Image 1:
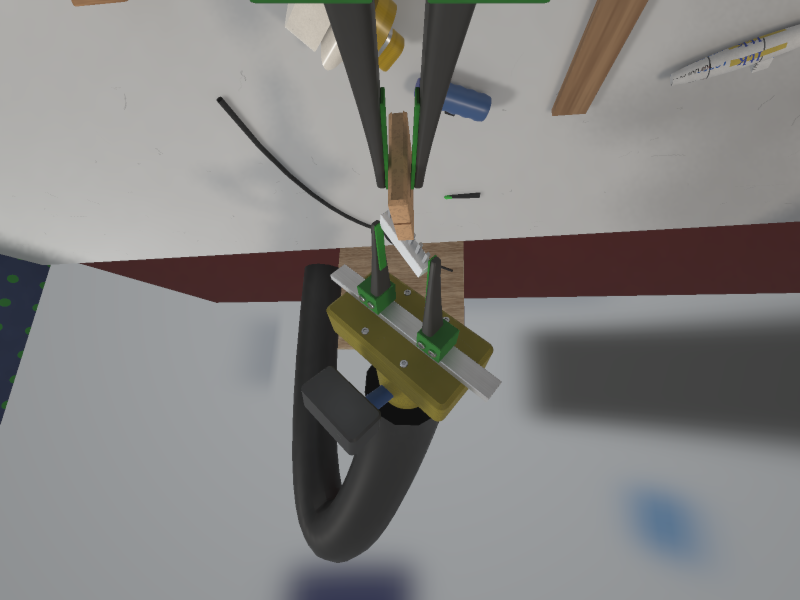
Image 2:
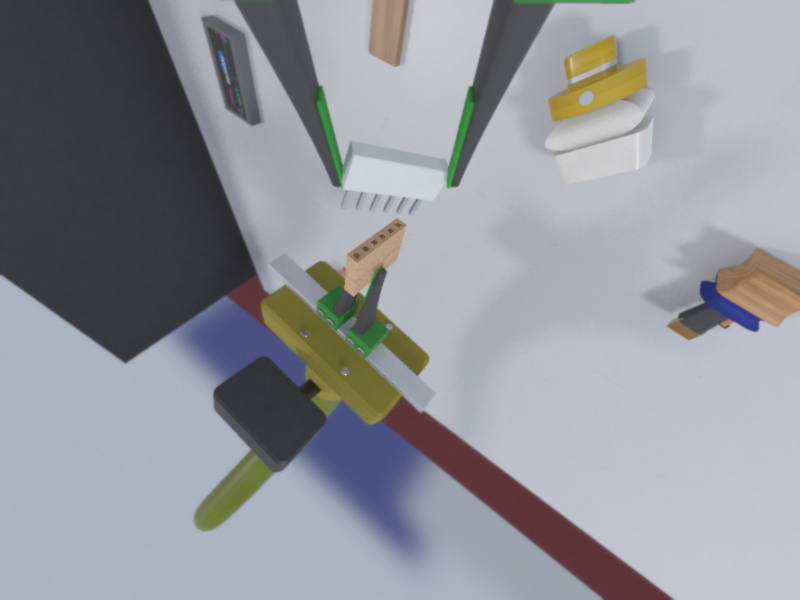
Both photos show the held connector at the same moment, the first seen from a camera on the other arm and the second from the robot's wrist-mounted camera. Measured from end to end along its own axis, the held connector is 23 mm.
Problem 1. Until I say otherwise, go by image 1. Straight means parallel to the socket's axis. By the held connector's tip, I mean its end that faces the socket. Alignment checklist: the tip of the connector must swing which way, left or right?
left

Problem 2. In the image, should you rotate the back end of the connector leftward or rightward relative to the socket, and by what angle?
Rightward, 11°

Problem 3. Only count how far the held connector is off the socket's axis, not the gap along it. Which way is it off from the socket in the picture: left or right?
Left

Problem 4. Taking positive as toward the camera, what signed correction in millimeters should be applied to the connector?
-3.2 mm

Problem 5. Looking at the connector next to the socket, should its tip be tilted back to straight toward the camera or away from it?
Its tip should be tilted back away from the camera.
